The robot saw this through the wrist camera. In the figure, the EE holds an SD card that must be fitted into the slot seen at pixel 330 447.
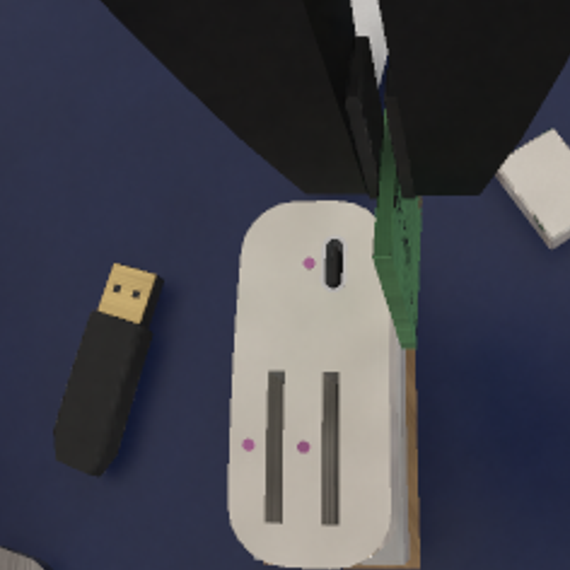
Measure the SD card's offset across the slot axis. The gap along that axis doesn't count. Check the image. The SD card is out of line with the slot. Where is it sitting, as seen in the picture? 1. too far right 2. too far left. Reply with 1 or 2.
1

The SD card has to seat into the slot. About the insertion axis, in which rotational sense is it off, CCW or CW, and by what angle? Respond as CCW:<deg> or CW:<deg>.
CW:2

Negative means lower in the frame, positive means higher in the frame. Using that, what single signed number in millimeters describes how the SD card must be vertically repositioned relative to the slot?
-25.8 mm

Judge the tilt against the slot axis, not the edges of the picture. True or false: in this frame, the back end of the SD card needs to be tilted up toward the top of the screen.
False

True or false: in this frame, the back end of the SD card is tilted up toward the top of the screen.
True

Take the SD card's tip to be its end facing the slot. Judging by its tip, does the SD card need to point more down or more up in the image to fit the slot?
up
